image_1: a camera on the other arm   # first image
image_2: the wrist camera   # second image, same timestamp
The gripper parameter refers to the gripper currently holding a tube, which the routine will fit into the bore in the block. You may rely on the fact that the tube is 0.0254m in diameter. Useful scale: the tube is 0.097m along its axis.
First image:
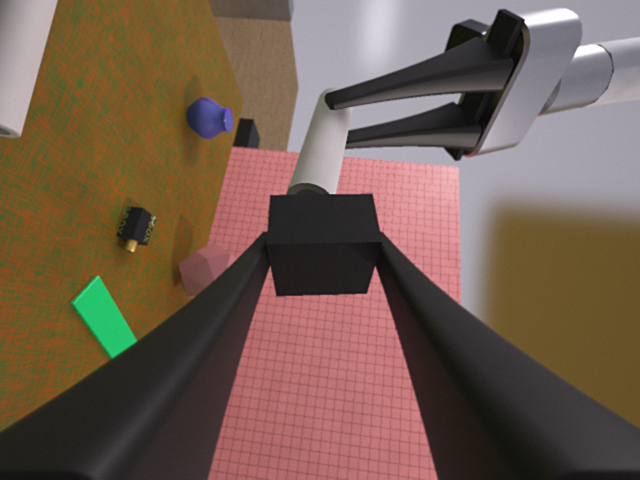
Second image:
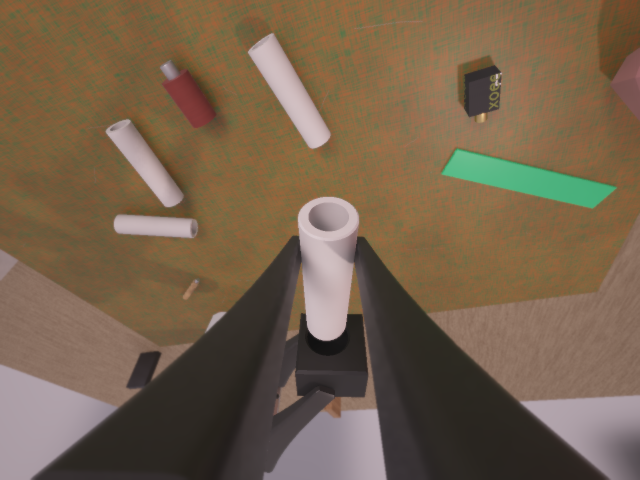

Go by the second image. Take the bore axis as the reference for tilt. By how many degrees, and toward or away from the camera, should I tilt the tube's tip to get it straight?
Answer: 12 degrees, toward the camera.
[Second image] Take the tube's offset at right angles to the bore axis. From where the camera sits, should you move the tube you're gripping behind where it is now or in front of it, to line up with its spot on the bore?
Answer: In front
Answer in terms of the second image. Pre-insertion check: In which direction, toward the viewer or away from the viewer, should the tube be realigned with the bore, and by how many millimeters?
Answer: Toward the viewer, 1.9 mm
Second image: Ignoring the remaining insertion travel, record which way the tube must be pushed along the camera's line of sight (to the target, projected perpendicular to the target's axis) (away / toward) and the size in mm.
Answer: Toward, 1.9 mm
